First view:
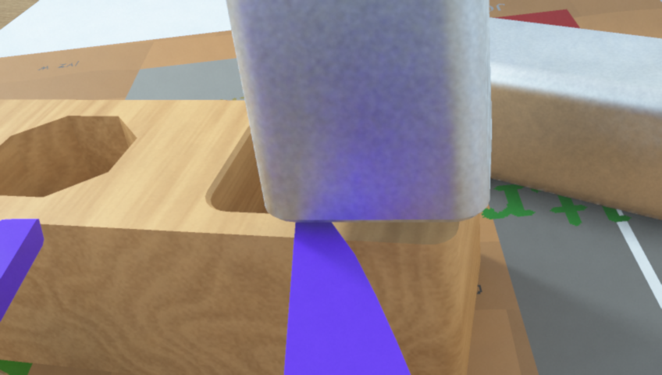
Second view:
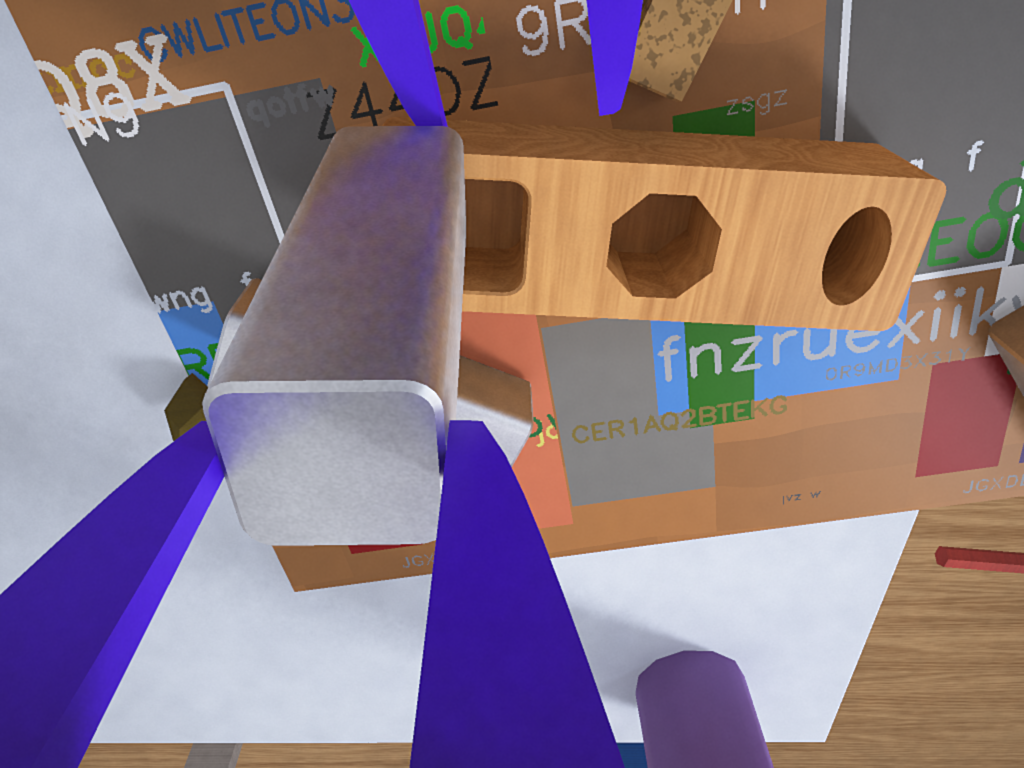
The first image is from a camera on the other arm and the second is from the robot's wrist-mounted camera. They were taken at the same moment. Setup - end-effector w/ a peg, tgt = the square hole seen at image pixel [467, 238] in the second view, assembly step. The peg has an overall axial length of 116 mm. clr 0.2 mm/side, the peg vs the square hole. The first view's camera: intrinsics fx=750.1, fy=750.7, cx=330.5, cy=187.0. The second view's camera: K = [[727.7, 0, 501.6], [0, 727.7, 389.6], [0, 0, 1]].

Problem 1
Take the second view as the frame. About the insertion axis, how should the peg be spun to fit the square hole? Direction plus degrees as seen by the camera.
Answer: CW 3°

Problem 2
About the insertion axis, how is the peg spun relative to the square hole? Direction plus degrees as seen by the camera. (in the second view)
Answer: CCW 3°

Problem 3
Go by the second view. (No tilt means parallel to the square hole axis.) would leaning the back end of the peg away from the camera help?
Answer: no

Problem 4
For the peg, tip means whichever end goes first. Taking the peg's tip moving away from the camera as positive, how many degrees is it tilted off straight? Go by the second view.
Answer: -5°

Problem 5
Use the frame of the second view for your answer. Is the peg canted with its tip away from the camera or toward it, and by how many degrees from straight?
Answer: Tip toward the camera, 5°

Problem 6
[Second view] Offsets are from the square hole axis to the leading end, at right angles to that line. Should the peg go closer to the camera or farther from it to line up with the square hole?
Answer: Farther

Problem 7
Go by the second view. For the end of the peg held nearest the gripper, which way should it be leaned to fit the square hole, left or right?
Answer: left

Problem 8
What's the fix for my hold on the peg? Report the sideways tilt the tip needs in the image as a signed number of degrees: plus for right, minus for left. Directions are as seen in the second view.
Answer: 2°

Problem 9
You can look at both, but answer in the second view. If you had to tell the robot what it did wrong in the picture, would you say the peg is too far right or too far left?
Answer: I'd say it's too far left.

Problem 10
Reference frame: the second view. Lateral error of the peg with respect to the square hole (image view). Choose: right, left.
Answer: Left
